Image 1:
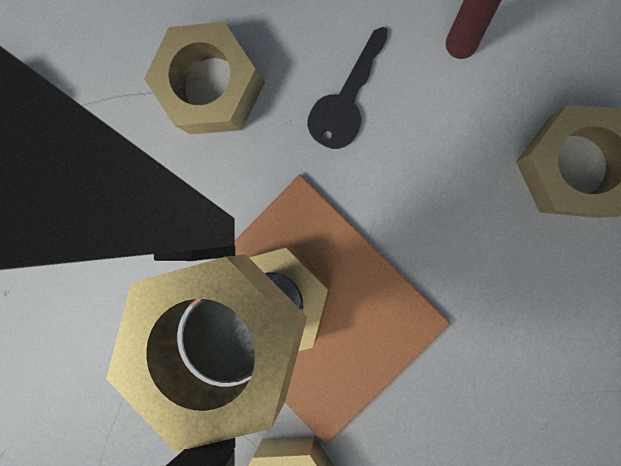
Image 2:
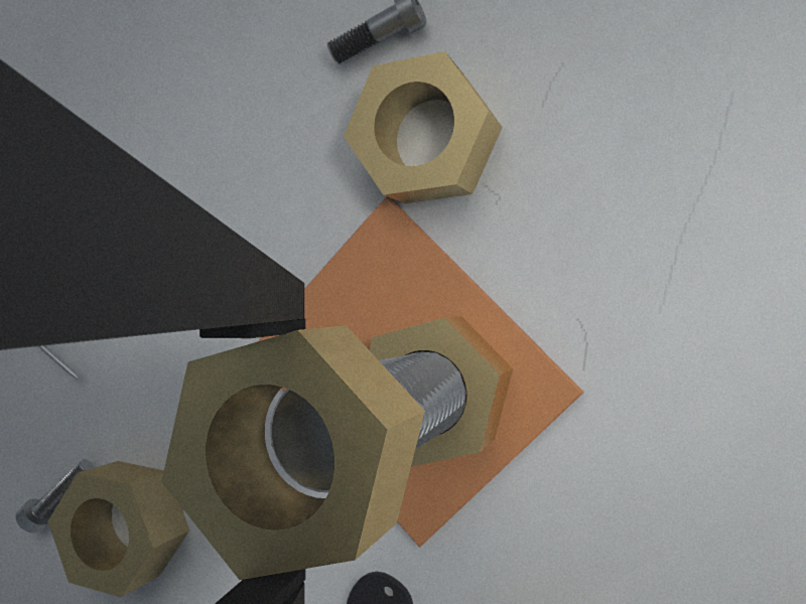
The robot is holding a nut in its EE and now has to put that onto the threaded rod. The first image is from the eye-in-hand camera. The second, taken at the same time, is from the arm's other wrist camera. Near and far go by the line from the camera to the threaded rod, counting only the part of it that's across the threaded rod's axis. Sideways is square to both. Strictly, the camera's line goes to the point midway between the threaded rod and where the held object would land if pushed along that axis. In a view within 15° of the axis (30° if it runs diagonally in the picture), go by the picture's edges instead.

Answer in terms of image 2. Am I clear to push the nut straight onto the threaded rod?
Yes. It's lined up and straight, so guide it straight on.
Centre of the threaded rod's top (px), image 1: [224, 338]
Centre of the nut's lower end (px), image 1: [223, 338]
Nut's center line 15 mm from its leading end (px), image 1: [207, 349]
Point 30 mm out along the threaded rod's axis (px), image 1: [186, 365]
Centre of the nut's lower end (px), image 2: [320, 435]
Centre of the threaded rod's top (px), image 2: [321, 434]
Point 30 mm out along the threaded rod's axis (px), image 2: [238, 467]
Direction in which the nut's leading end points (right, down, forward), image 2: [0.33, -0.01, 0.95]
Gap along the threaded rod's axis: 0.3 mm
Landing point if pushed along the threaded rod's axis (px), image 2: [321, 435]
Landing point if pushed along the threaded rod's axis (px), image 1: [224, 338]
